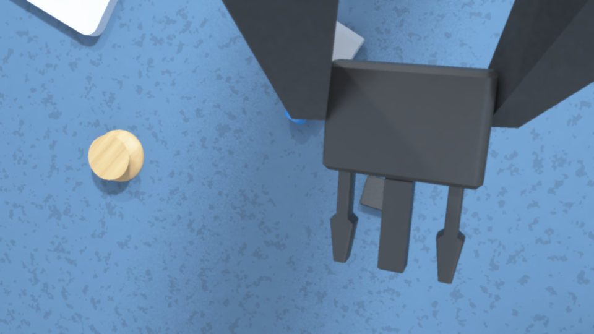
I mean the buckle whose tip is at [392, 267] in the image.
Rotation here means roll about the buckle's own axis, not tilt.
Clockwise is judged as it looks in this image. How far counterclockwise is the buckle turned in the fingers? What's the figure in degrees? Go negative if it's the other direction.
-19
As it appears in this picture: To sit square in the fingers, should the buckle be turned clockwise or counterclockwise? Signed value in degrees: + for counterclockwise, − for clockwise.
19
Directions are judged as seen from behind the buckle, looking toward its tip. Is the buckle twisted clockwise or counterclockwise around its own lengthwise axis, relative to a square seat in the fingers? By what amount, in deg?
clockwise, 19 degrees
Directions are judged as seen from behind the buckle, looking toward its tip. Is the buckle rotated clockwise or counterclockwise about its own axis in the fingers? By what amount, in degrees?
clockwise, 19 degrees
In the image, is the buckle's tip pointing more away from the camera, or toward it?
away
